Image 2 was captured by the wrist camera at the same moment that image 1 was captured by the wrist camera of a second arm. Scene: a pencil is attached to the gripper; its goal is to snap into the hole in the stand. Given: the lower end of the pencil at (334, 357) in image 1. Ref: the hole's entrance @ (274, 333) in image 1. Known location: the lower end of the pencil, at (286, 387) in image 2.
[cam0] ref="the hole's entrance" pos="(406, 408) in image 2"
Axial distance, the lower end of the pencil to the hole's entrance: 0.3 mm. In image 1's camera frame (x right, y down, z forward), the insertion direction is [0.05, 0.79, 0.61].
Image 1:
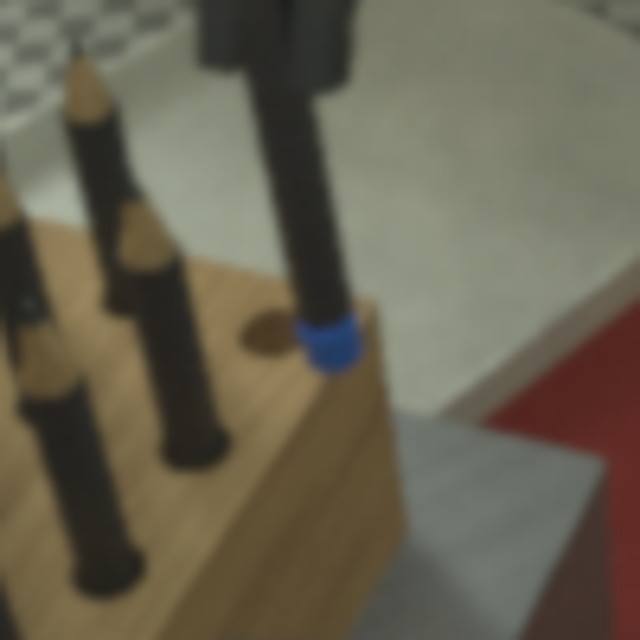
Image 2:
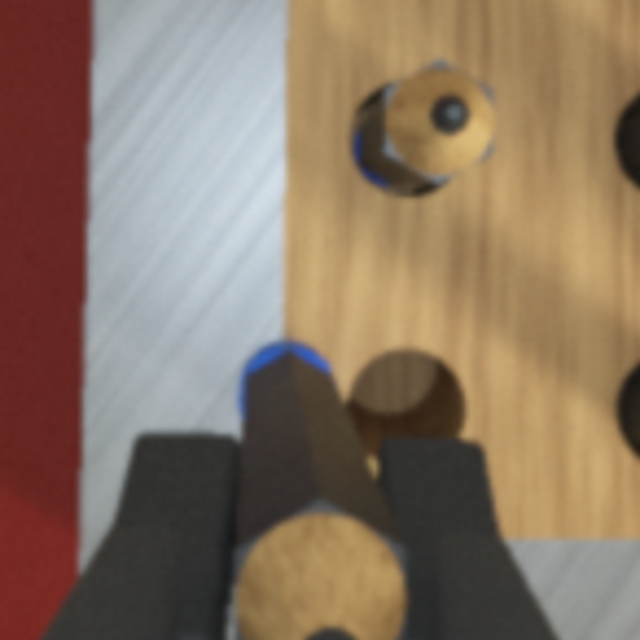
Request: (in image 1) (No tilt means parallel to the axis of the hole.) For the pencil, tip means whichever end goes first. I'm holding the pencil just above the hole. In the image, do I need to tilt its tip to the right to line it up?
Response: No
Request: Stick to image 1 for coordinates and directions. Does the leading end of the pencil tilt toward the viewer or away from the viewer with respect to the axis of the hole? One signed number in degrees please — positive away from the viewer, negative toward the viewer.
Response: -1
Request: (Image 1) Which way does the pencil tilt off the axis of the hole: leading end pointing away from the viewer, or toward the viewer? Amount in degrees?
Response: toward, 1°
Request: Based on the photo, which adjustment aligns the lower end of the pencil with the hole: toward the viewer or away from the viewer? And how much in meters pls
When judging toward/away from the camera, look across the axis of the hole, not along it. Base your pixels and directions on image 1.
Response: away, 0.0086 m
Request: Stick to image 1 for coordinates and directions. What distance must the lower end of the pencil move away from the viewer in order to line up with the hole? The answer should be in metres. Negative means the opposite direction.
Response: 0.0086
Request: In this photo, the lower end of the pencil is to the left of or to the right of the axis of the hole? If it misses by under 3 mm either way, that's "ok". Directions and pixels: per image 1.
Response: right
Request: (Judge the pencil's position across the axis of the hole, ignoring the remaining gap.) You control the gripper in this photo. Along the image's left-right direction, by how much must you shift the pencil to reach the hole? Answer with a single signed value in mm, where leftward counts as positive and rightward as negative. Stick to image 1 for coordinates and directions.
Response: +9.1 mm
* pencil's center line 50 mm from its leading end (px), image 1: (284, 110)
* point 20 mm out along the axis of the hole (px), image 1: (257, 242)
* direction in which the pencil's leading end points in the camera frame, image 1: [0.09, 0.80, 0.59]
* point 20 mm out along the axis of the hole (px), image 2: (419, 440)
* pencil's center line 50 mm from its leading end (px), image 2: (301, 479)
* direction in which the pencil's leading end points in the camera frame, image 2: [-0.06, 0.10, 0.99]
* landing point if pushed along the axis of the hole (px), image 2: (286, 387)
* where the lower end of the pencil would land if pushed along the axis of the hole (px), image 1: (334, 358)
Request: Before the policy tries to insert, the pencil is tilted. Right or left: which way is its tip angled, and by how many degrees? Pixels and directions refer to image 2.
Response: Left, 2 degrees
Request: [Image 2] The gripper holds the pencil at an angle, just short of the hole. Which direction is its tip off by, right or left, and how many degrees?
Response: Left, 2 degrees
